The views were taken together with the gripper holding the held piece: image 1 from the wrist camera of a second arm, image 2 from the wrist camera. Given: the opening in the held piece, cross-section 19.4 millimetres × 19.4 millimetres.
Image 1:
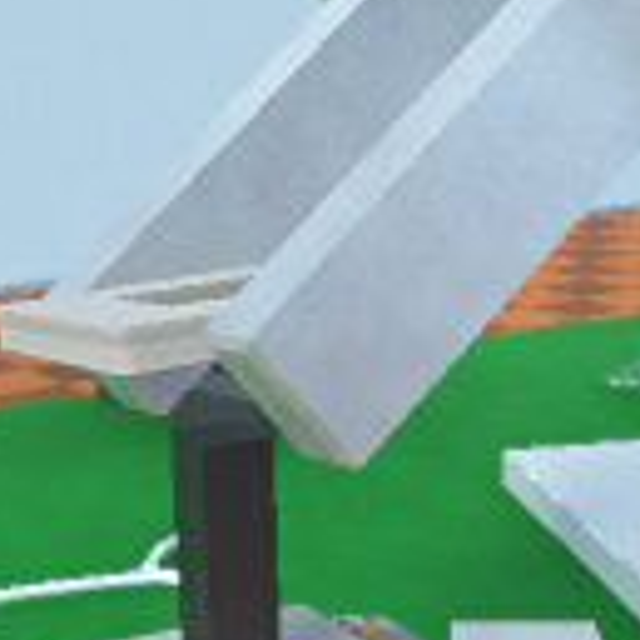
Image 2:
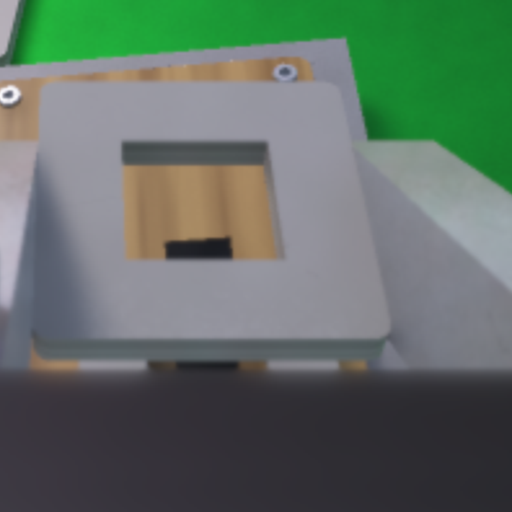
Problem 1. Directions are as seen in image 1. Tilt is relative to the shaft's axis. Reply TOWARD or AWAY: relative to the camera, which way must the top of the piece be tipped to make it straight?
TOWARD
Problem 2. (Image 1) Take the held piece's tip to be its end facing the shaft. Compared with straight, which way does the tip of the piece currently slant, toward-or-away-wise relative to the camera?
Toward the camera
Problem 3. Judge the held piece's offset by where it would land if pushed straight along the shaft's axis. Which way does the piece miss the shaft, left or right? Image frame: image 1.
right
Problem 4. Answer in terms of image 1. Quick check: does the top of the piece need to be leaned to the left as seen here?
No.
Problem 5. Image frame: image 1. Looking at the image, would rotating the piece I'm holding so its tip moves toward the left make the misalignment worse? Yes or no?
No
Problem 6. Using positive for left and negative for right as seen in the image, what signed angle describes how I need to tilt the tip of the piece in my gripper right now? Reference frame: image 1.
5°
